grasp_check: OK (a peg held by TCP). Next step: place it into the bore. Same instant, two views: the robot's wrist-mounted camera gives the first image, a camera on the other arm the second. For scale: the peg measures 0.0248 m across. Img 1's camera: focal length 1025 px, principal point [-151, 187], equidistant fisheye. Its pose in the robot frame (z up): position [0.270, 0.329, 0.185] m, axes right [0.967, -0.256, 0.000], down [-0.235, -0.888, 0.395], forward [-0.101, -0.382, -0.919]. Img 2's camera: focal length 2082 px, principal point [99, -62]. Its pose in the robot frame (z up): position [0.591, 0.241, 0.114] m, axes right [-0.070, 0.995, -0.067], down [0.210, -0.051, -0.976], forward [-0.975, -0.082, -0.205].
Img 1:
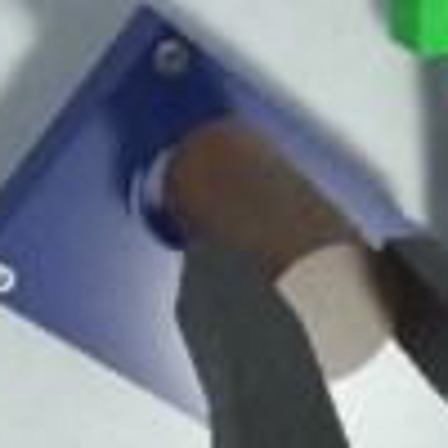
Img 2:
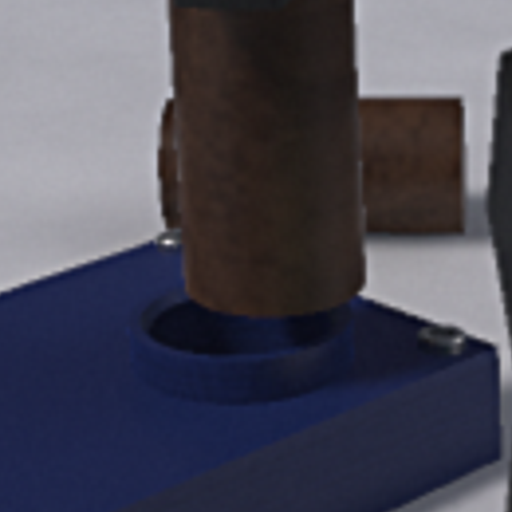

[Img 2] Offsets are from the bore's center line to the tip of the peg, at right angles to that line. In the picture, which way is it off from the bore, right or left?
right
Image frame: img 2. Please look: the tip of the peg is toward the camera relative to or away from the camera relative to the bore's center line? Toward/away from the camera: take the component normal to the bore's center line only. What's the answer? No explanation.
toward
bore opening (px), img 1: [203, 193]
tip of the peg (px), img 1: [220, 178]
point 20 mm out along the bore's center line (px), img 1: [235, 236]
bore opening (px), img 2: [239, 315]
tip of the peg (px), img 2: [275, 281]
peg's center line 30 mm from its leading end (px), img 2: [264, 70]
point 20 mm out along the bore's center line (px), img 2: [231, 178]
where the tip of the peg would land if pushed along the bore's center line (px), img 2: [277, 320]
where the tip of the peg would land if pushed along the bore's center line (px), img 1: [211, 167]
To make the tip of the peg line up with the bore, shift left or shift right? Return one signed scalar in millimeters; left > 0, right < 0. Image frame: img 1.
0.9
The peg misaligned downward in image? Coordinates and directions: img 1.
No
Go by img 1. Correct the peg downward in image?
Yes
